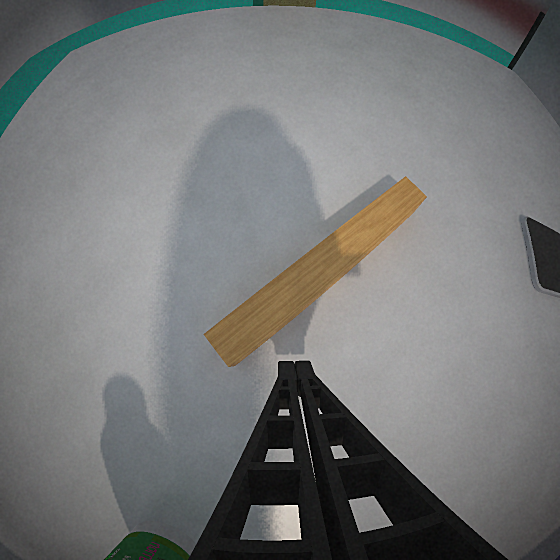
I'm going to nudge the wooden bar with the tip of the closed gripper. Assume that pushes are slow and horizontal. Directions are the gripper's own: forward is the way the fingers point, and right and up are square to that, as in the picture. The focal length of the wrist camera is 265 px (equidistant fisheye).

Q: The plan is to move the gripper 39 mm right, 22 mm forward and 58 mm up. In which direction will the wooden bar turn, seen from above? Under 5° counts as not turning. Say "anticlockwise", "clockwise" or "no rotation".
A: no rotation

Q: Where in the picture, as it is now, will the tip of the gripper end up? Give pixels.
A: (360, 254)

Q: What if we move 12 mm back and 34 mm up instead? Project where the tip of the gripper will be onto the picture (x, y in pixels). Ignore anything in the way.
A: (297, 307)

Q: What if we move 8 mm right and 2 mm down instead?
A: (310, 371)

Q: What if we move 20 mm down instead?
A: (293, 403)
